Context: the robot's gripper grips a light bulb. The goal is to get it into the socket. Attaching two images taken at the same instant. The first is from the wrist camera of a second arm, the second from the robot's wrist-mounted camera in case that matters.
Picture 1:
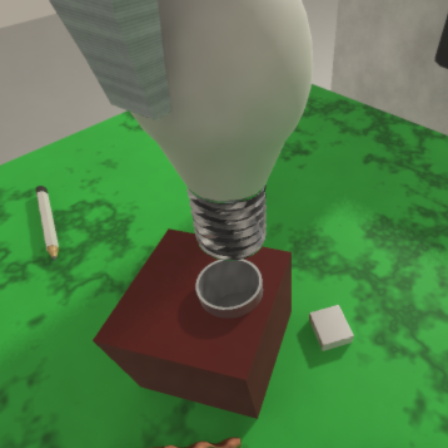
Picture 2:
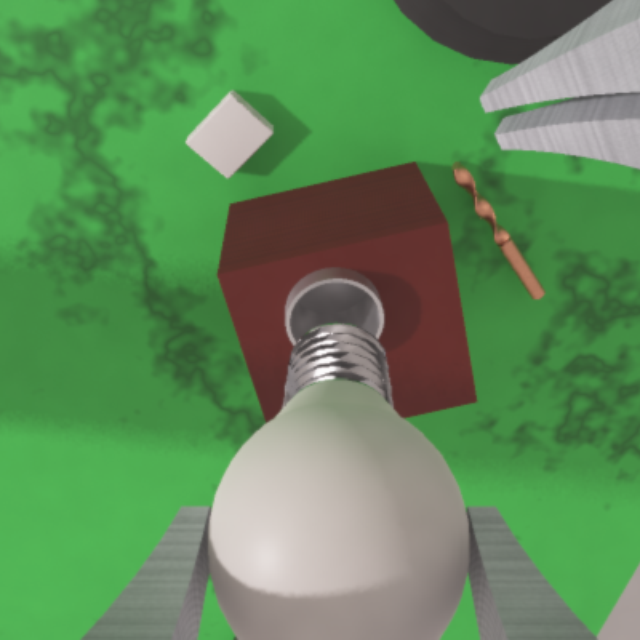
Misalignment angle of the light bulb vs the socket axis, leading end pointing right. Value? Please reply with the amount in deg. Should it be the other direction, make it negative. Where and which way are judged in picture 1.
-5
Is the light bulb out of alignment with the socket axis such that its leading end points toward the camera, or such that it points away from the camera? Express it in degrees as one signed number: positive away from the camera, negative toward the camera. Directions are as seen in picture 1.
-1
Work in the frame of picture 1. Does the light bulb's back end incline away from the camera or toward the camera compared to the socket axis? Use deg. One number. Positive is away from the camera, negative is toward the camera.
1
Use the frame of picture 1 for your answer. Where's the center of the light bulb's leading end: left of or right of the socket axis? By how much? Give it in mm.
5.1 mm right
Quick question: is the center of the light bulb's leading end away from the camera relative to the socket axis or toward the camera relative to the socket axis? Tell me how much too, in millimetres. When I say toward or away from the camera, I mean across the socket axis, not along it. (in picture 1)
2.9 mm toward
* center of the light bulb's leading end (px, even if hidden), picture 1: (231, 238)
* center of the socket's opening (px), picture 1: (229, 282)
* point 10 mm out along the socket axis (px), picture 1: (225, 267)
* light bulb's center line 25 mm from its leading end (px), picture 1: (226, 177)
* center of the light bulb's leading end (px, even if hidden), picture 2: (337, 363)
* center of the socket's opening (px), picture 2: (335, 321)
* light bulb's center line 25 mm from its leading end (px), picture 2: (338, 426)
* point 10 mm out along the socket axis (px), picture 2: (337, 340)
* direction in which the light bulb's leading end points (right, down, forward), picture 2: [0.00, -0.35, 0.94]
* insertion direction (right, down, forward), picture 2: [-0.07, -0.40, 0.92]
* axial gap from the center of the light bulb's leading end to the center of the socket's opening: 28.4 mm
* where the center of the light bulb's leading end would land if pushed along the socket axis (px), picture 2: (330, 305)
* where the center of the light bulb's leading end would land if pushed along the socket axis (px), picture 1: (241, 284)
